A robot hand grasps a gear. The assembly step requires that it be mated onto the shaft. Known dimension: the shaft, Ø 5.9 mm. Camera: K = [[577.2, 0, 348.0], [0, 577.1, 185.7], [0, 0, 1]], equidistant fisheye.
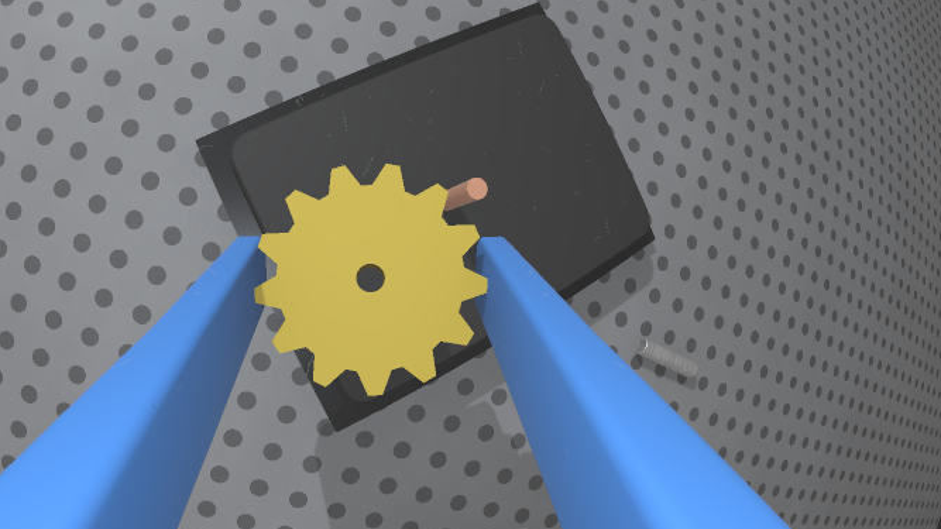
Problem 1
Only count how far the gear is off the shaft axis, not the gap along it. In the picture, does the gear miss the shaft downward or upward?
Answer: It misses downward in the picture.
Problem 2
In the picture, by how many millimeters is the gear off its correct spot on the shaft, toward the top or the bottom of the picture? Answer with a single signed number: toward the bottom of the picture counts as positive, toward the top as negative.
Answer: +14.9 mm
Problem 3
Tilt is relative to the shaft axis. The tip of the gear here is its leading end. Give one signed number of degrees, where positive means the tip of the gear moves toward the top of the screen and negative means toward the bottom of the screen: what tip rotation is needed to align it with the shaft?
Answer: 5
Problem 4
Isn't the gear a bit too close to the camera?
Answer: Yes
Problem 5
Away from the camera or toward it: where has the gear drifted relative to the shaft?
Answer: Toward it
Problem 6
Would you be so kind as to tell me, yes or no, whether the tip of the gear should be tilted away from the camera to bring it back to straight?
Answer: No
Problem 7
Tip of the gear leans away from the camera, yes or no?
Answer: Yes
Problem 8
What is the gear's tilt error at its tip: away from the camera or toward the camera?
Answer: The tip is off by 11° away from the camera.
